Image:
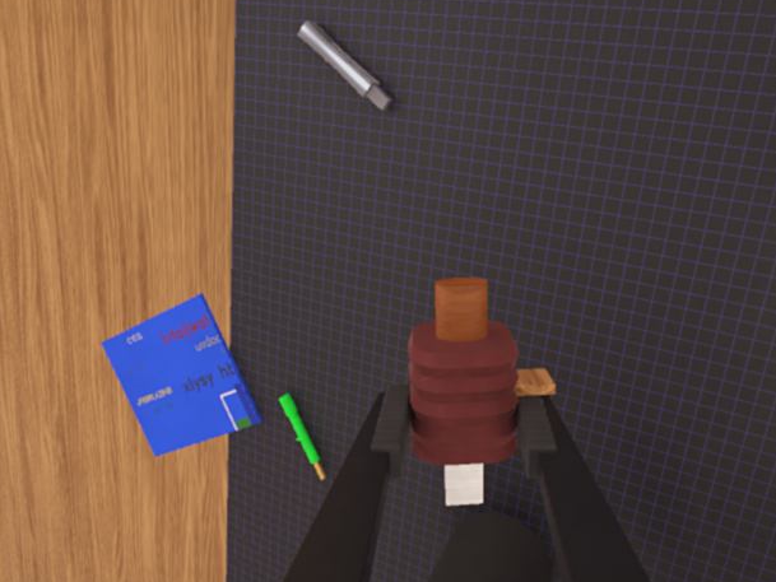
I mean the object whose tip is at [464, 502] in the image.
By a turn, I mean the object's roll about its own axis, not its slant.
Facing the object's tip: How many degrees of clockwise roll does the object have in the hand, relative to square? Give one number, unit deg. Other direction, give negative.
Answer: 6
